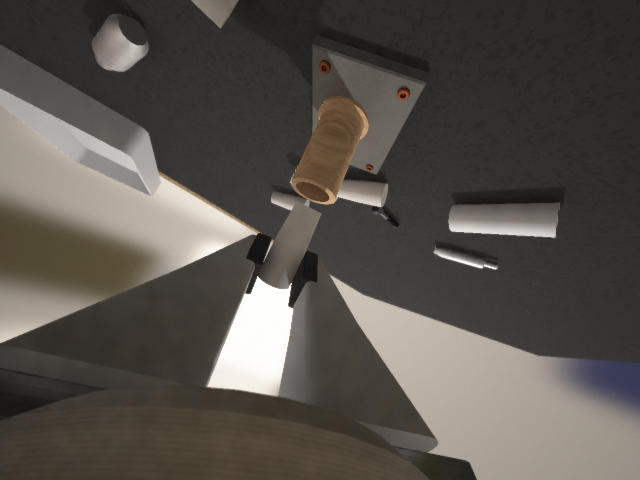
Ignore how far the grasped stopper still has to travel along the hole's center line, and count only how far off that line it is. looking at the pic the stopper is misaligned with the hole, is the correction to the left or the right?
to the left
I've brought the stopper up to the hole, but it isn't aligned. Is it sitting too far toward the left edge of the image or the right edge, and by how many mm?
The right edge, 1.1 mm
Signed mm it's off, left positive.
-1.1 mm
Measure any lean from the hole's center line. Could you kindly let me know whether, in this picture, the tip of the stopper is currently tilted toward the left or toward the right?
The tip is tilted toward the right.
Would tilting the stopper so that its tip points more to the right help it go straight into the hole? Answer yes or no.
no
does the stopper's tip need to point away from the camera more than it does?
yes
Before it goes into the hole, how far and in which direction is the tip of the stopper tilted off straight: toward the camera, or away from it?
20° toward the camera
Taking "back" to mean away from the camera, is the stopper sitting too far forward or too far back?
too far back
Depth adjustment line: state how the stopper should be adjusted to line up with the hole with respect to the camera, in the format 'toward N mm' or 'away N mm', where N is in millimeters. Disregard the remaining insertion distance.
toward 4.5 mm
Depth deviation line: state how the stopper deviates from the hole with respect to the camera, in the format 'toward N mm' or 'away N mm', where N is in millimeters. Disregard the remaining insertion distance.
away 4.5 mm
